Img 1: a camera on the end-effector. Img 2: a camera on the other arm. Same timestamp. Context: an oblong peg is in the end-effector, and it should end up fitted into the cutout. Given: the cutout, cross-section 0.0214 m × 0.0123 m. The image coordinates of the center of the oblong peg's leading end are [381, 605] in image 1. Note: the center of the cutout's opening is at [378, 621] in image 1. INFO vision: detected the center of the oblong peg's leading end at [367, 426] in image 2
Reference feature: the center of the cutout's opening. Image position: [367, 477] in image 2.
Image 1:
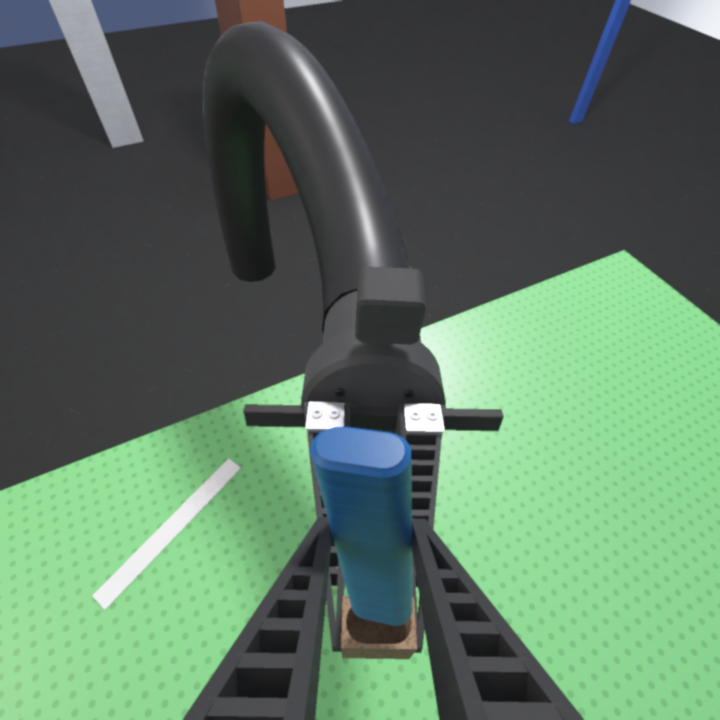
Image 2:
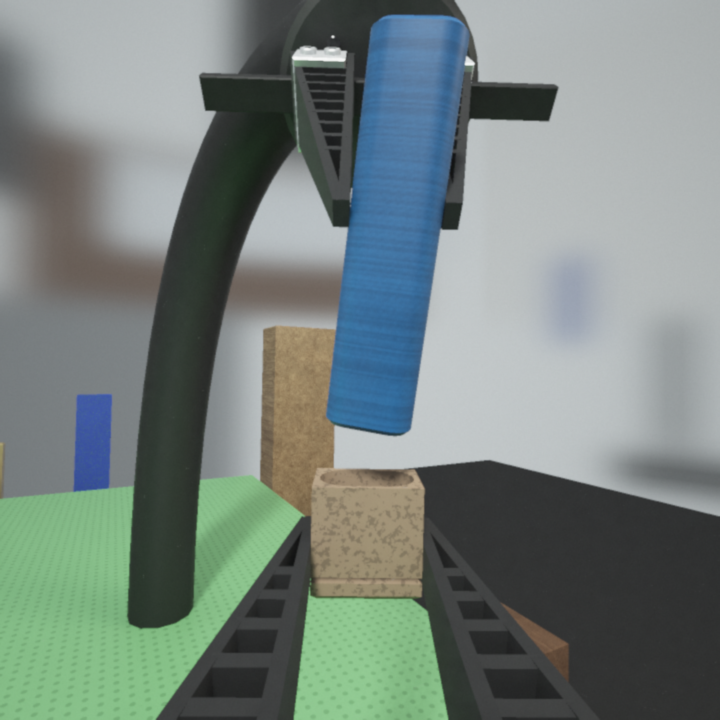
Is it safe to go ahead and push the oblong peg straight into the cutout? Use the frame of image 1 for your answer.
Not yet. Tilt the oblong peg's rear end 6° right and 7° down in the image, pivoting on its leading end. Twist it 12° counterclockwise, as seen from its rear end. Move the oblong peg 2.2 mm down in the image. Then guide it straight in.
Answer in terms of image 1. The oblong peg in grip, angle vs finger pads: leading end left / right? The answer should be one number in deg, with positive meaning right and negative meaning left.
6
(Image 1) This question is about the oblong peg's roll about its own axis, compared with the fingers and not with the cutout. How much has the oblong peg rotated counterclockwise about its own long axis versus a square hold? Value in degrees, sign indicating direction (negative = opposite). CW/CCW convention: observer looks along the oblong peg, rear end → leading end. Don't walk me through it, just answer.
-12
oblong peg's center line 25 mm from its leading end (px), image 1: [376, 571]
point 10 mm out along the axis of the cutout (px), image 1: [380, 615]
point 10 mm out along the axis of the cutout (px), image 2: [367, 434]
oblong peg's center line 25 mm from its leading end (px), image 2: [382, 314]
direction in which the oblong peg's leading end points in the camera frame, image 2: [-0.12, 0.98, 0.16]
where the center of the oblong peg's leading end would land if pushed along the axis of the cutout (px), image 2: [366, 480]
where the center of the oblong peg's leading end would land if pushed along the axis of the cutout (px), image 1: [379, 614]
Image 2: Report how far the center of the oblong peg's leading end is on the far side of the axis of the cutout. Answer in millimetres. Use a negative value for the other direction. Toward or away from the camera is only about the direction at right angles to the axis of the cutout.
-2.2
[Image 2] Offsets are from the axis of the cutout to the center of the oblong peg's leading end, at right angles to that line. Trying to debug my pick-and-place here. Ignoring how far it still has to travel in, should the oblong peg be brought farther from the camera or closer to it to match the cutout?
Farther
